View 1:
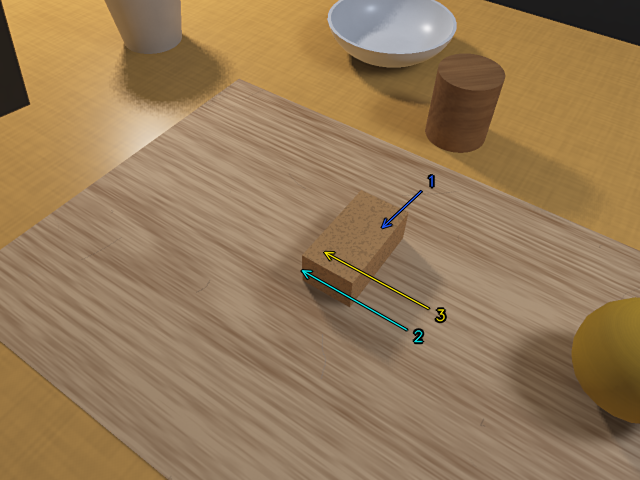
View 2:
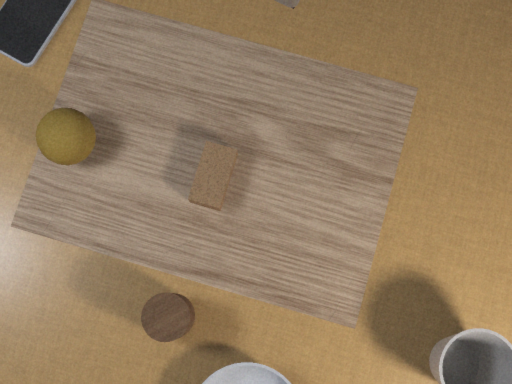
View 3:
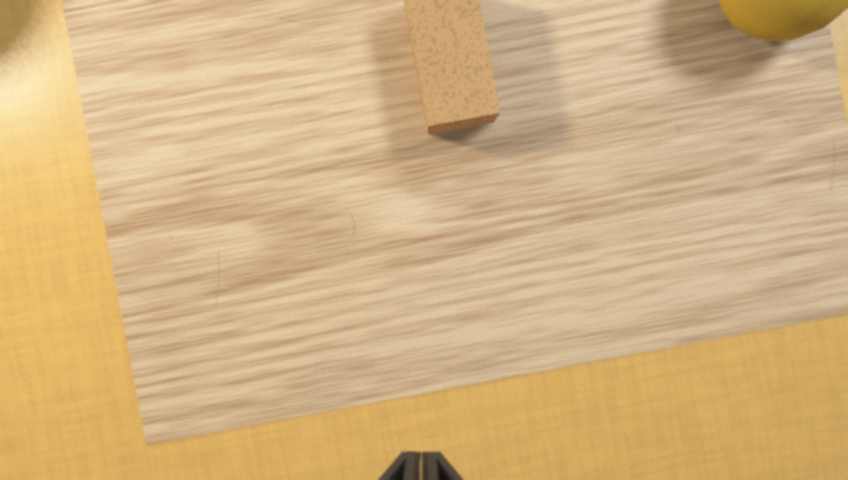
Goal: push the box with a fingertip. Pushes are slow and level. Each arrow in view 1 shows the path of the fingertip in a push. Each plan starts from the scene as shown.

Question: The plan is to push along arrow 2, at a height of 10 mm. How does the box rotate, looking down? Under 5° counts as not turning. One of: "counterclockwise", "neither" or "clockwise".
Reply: clockwise

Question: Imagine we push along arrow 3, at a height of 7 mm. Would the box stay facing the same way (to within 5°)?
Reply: No.
